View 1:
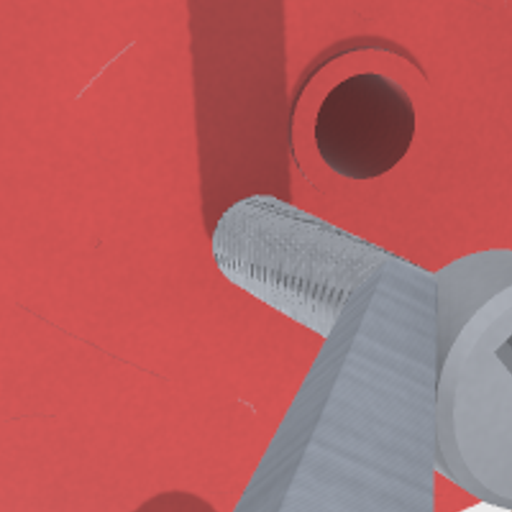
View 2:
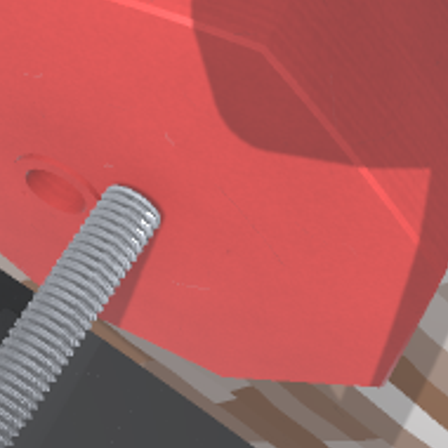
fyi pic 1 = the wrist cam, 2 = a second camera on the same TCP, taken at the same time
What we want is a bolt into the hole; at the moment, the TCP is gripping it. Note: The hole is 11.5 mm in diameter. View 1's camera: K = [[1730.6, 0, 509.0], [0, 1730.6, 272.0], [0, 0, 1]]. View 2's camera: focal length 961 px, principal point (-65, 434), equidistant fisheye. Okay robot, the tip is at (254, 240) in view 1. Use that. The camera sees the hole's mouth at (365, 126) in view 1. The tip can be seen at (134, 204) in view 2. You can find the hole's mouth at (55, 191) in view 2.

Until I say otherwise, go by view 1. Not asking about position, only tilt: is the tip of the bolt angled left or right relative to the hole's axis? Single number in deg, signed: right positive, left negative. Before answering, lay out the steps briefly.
Tip at (254, 240)
50 mm back along its center line: (499, 370)
If it were straight, that would be at (467, 419)
The difference has a component of 34.0 px right
At about 11.36 px/mm, that's 34.0 / 11.36 = 3.0 mm
Its rear end leans asin(3.0 / 50) = 3° that way, so its tip points left
=> -3
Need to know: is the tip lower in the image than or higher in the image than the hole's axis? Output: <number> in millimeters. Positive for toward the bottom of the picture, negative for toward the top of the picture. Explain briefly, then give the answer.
Tip at (254, 240), hole at (365, 126)
Gap along the axis ≈ 0.6 mm
Pushed straight in, it lands at (253, 239)
Its miss has a component of 95.8 px toward the bottom of the picture
Scale that way ≈ 9.11 px/mm
Offset = 95.8 / 9.11 = 10.5 mm
=> 10.5
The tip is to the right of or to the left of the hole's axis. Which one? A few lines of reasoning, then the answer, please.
Tip at (254, 240), hole at (365, 126)
Gap along the axis ≈ 0.6 mm
Pushed straight in, it lands at (253, 239)
Its miss has a component of 117.9 px left
Scale that way ≈ 8.99 px/mm
Offset = 117.9 / 8.99 = 13.1 mm
=> left
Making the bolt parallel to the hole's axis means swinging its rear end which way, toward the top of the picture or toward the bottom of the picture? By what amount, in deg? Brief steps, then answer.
Tip at (254, 240)
50 mm back along its center line: (499, 370)
If it were straight, that would be at (467, 419)
The difference has a component of 41.0 px toward the top of the picture
At about 11.41 px/mm, that's 41.0 / 11.41 = 3.6 mm
Its rear end leans asin(3.6 / 50) = 4° that way, so its tip points toward the bottom of the picture
=> down, 4°
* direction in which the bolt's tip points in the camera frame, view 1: [-0.51, -0.22, 0.83]
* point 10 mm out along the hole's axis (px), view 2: (25, 239)
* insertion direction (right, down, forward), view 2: [0.52, -0.84, 0.16]
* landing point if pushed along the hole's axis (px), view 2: (136, 201)
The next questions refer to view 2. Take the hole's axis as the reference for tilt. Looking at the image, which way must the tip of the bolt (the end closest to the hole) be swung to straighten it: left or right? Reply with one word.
left
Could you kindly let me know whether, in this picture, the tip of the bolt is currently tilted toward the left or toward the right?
The tip is tilted toward the right.
